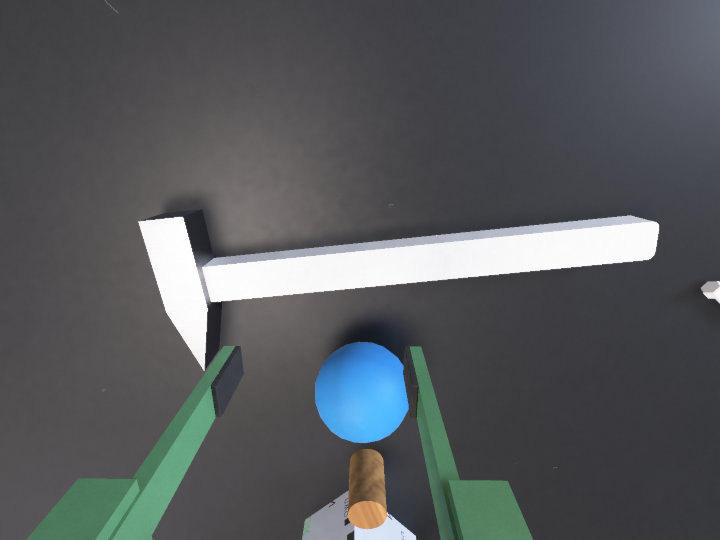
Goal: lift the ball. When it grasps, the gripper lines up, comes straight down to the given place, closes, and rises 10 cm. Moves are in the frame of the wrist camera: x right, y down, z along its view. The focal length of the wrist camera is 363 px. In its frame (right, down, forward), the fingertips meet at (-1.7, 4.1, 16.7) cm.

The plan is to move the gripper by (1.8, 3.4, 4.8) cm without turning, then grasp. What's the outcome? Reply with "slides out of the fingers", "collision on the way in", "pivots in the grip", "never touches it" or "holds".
holds

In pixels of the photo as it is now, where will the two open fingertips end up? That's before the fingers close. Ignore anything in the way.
(298, 396) and (423, 396)

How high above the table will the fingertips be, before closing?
3.4 cm

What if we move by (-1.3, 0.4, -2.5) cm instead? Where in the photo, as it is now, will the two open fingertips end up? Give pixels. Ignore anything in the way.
(189, 384) and (379, 385)

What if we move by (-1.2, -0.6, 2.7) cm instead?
(237, 335) and (375, 336)

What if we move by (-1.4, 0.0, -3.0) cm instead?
(180, 379) and (376, 380)

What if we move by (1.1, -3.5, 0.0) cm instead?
(266, 282) and (427, 283)

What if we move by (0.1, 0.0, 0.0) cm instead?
(245, 359) and (406, 360)

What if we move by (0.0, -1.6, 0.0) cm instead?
(242, 324) and (403, 324)

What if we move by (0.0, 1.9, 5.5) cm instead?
(271, 368) and (392, 369)

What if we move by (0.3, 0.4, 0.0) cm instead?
(248, 368) and (409, 368)
